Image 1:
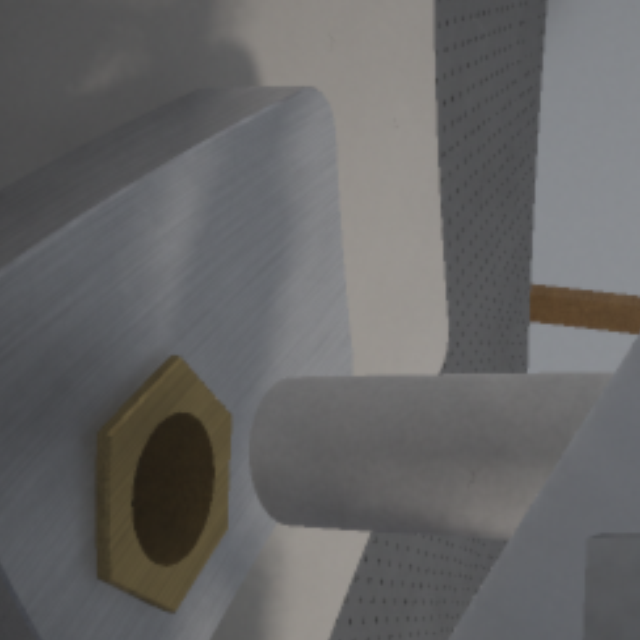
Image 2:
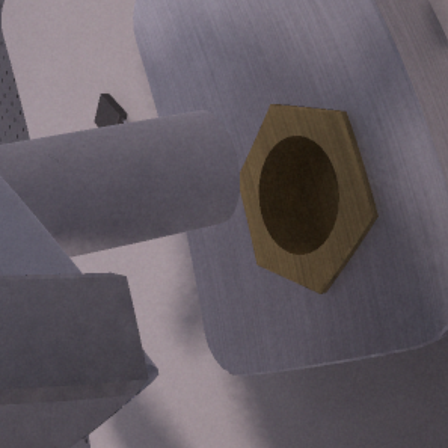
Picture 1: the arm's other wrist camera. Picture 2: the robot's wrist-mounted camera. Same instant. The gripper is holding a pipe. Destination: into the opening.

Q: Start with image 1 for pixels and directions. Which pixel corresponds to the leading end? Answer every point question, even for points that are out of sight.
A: (293, 451)
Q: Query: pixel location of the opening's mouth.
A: (176, 489)
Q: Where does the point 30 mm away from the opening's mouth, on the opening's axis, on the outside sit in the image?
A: (391, 528)
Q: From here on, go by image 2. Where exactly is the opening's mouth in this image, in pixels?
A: (296, 195)
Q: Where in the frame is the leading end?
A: (209, 167)
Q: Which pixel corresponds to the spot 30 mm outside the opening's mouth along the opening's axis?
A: (154, 206)
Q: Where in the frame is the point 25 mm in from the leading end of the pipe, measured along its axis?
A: (67, 195)
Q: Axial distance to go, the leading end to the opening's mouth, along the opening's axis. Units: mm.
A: 14.9 mm
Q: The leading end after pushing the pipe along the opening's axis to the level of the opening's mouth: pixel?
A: (273, 164)
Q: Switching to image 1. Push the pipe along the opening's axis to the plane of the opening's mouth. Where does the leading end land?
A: (195, 435)
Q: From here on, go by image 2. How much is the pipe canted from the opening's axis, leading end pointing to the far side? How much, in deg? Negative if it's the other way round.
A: -9
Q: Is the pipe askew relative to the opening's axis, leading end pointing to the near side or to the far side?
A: near side
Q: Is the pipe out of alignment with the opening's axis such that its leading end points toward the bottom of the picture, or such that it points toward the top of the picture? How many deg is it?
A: up, 7°
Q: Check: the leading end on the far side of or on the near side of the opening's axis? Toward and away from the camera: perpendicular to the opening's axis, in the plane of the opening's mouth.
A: far side
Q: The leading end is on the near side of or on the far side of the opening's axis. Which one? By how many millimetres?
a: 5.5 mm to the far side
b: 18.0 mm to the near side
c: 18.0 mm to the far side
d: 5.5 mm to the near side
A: a
